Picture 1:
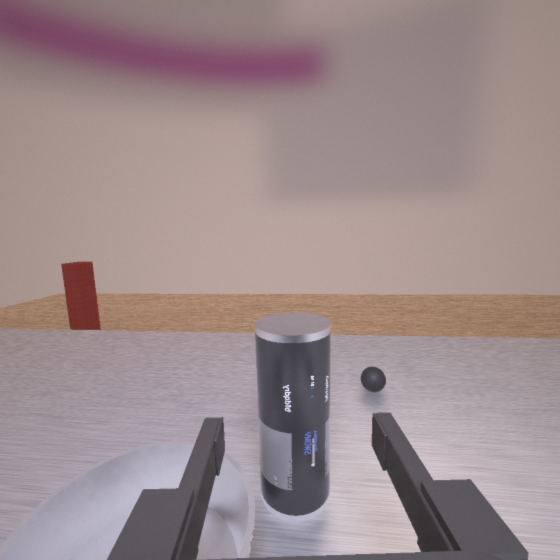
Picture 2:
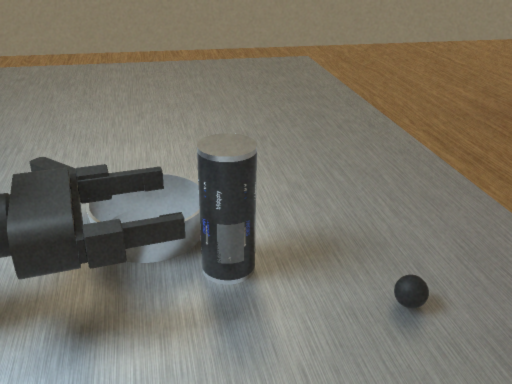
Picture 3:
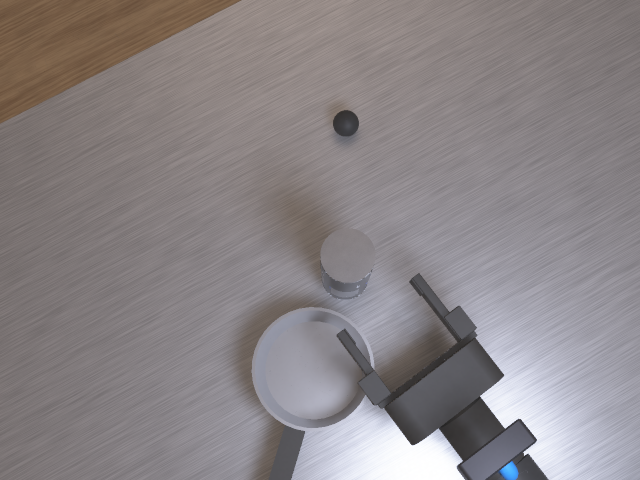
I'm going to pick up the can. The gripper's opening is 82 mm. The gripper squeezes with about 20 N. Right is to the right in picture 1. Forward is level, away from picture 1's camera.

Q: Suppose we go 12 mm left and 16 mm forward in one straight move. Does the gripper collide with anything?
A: No
